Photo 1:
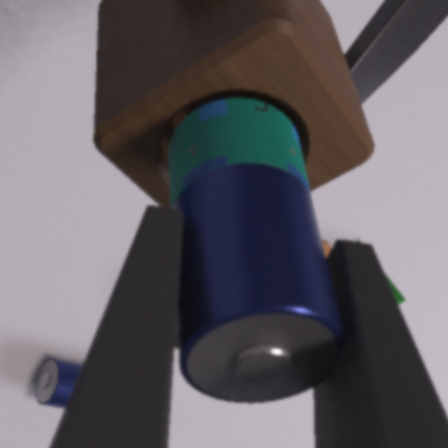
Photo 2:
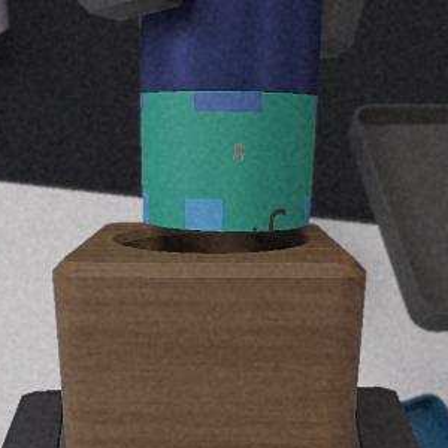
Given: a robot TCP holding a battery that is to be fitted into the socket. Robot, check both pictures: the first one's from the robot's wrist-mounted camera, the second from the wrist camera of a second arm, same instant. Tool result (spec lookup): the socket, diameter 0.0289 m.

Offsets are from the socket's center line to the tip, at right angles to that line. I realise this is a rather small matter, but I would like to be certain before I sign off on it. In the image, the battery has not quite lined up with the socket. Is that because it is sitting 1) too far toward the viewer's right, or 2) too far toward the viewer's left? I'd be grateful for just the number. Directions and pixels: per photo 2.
1
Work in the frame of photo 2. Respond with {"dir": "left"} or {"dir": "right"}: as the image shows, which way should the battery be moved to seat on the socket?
{"dir": "left"}
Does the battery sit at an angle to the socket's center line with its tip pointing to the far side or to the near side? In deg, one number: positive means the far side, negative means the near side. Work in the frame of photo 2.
0
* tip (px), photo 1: (233, 151)
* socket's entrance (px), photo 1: (233, 153)
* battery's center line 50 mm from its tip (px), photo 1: (263, 361)
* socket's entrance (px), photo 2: (211, 237)
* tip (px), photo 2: (225, 222)
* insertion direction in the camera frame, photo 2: [0.00, 0.94, 0.34]
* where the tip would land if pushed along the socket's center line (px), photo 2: (225, 238)
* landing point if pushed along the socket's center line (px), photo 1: (232, 143)
